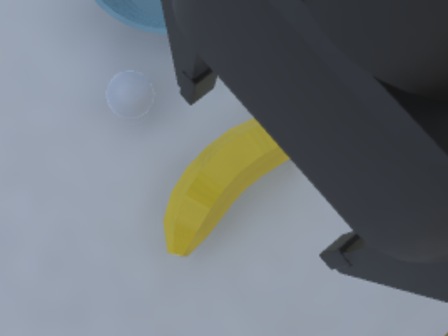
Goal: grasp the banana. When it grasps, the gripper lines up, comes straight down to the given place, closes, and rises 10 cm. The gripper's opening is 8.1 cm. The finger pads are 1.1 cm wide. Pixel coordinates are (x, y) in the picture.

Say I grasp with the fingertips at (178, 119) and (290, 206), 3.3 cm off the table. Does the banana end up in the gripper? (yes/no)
no
